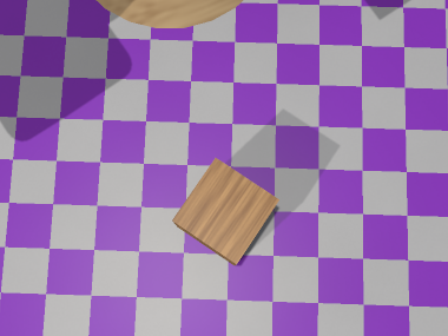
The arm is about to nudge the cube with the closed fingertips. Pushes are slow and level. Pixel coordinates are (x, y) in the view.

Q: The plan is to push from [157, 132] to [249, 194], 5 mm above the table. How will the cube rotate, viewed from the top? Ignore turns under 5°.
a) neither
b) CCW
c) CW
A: c

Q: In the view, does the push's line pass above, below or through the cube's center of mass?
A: Above it

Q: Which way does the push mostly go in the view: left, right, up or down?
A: right
